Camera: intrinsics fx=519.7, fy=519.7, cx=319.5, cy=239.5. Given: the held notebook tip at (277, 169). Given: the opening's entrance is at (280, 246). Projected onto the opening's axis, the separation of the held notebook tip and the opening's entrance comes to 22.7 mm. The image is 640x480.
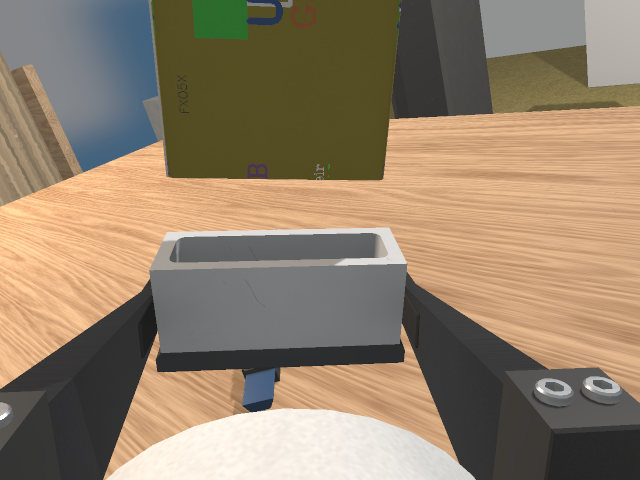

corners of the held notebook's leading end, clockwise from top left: (175, 159), (375, 162), (384, 180), (165, 177)
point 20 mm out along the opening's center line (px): (278, 187)

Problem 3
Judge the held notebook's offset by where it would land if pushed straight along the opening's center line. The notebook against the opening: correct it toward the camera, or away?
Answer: toward the camera
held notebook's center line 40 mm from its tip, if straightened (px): (274, 33)

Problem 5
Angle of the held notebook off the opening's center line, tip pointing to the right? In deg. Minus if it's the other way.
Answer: -1
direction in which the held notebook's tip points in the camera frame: [-0.04, 0.89, 0.46]
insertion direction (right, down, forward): [-0.01, 0.91, 0.42]

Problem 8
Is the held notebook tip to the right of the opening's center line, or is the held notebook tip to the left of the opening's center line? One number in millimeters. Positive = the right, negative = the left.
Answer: -0.4

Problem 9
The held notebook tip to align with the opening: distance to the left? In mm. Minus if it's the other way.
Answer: -0.4

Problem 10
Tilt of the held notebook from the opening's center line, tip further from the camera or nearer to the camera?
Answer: further

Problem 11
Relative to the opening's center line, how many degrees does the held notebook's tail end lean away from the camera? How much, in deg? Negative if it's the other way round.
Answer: -3
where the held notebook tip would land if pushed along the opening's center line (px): (278, 235)
